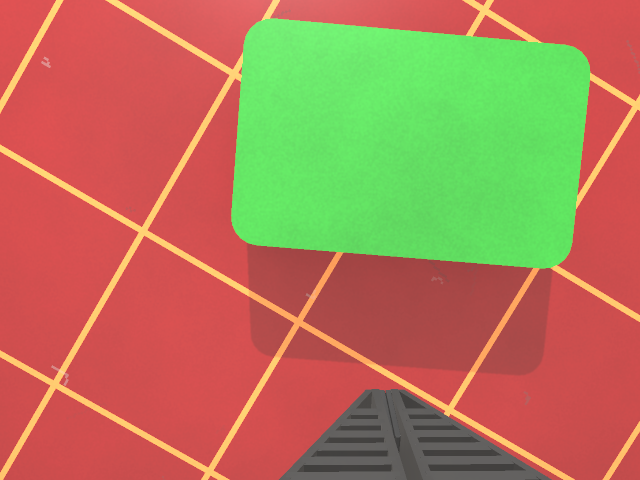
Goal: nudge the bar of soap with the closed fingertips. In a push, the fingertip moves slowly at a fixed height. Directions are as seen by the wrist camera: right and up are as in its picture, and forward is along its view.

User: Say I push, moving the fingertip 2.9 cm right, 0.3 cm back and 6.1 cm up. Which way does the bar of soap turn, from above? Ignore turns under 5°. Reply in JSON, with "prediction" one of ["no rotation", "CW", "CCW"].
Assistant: {"prediction": "CCW"}
